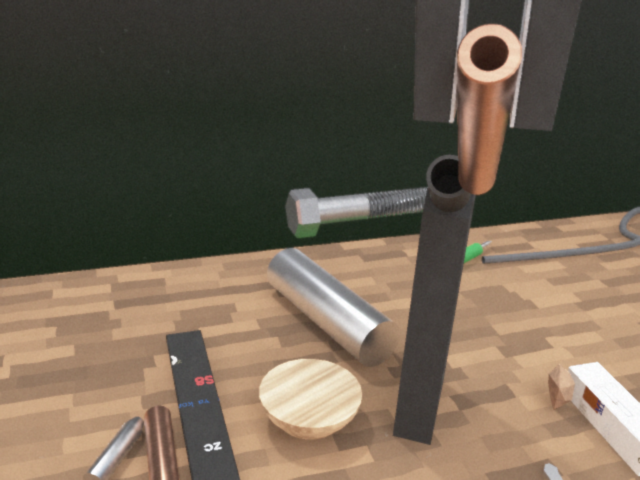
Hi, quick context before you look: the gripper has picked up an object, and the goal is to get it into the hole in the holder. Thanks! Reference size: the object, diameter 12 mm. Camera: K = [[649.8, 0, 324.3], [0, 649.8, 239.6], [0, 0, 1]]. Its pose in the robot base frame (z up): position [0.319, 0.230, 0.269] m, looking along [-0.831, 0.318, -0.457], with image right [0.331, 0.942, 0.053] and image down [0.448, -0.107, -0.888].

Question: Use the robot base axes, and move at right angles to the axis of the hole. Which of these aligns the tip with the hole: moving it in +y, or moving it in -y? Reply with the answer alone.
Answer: -y

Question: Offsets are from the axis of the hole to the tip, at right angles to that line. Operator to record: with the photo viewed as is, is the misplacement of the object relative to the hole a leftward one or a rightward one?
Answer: Rightward

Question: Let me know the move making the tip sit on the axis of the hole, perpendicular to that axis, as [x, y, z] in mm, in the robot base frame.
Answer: [-5.8, -7.6, 0.4]

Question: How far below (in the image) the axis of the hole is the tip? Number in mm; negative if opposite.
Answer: +2

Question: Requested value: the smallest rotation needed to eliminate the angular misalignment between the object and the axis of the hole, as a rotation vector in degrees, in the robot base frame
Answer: [0, 0, 0]
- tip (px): (476, 176)
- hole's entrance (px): (448, 176)
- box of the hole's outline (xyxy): [430, 158, 467, 194]
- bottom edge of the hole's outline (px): (449, 193)
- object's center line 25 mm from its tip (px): (478, 156)
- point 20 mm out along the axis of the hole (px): (447, 161)
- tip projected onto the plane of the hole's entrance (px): (476, 181)
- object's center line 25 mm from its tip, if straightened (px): (478, 156)
